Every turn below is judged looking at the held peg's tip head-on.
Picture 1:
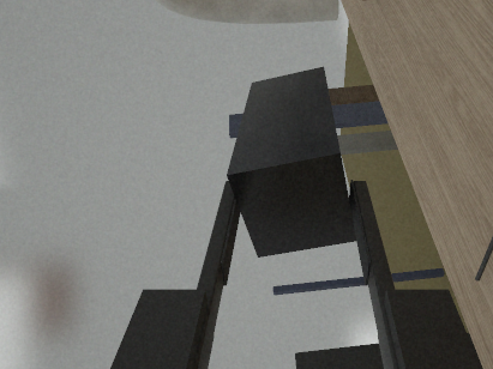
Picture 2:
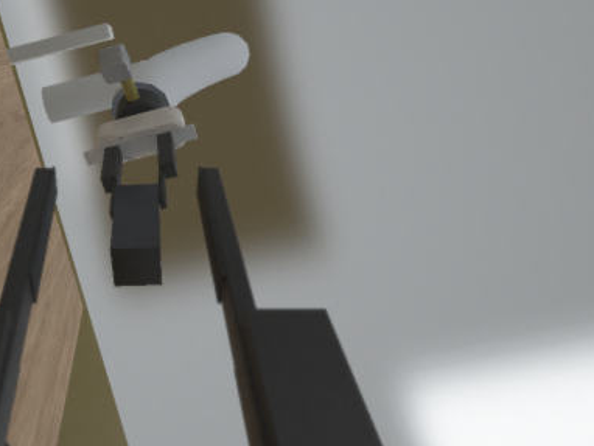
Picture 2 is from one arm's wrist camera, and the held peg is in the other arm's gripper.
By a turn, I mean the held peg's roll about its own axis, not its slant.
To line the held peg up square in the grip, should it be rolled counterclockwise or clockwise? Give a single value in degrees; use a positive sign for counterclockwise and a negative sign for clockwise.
13
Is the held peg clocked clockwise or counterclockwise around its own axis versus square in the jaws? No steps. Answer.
clockwise
